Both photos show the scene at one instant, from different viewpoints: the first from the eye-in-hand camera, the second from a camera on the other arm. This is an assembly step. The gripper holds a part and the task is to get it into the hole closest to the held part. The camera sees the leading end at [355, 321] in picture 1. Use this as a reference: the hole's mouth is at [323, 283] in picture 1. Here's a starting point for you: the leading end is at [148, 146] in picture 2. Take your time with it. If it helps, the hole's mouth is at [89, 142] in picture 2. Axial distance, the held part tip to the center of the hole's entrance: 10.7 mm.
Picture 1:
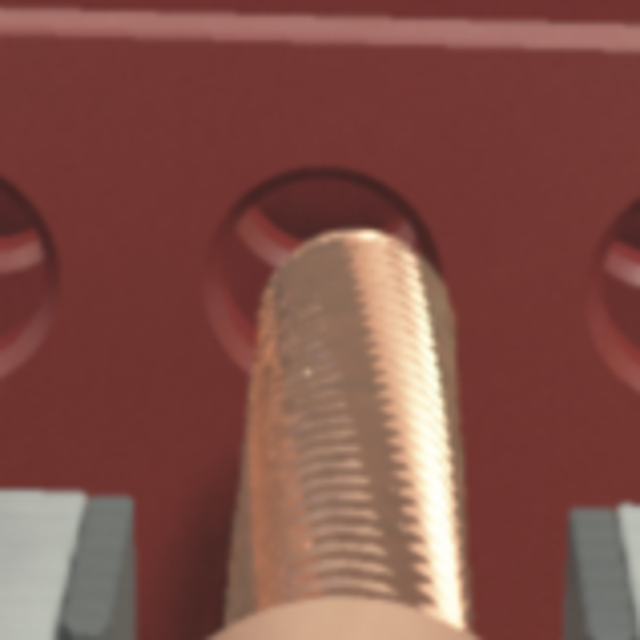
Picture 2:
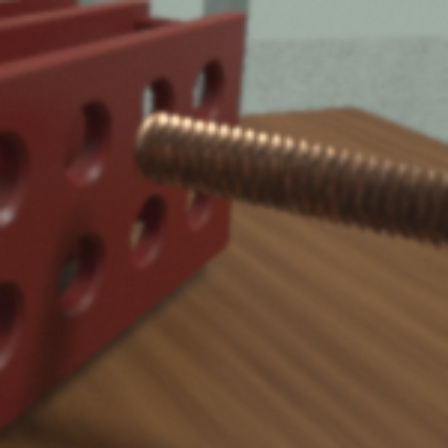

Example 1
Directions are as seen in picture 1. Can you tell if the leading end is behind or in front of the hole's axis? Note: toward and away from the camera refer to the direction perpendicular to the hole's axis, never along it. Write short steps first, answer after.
Picture 1: leading end at [355, 321], hole at [323, 283]
Picture 2: leading end at [148, 146], hole at [89, 142]
Let g be the gap along the axis, d the offset away from picture 1's camera, and s the offset to the right in picture 1
s ≈ 2.1 mm
In picture 1 it looks 2.1 mm out along the axis: 0.29 g + 0.96 d - 0.02 s = 2.1
In picture 2 it looks 10.0 mm out along the axis: 0.86 g + 0.17 d + 0.48 s = 10.0
Solving: g = 10.7 mm, d = -1.0 mm
Final answer: in front
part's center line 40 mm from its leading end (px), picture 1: [349, 561]
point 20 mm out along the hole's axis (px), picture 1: [317, 383]
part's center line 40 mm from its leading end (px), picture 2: [377, 195]
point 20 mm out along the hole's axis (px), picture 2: [191, 165]
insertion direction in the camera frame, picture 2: [-0.90, -0.16, 0.40]
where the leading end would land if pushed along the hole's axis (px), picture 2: [95, 135]
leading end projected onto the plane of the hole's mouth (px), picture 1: [356, 271]
